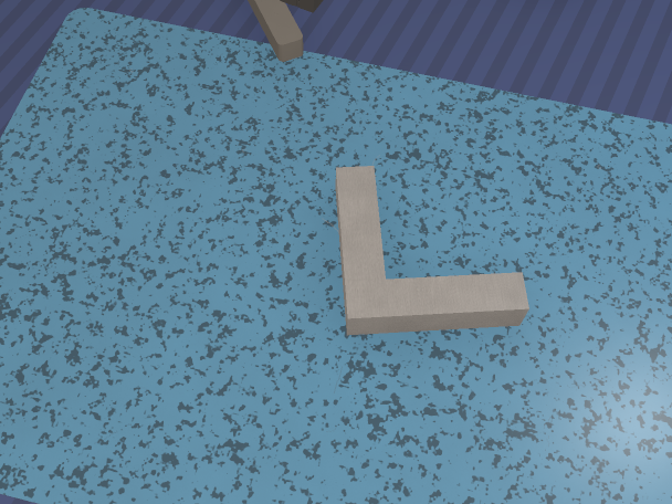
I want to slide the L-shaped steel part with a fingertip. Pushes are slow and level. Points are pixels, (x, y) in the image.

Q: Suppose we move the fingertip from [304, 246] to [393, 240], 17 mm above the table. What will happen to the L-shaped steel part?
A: It slides, and turns clockwise by about 25° (seen from above).
